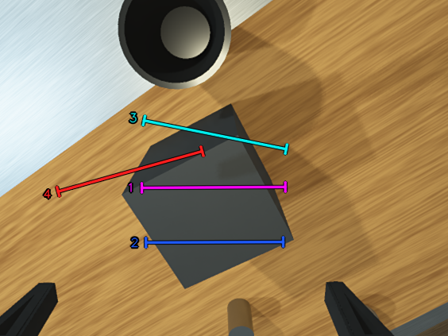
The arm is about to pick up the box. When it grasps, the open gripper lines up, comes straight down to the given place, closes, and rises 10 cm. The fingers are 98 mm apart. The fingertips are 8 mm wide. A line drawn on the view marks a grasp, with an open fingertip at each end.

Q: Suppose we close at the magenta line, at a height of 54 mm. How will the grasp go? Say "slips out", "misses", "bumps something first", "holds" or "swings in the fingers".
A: holds
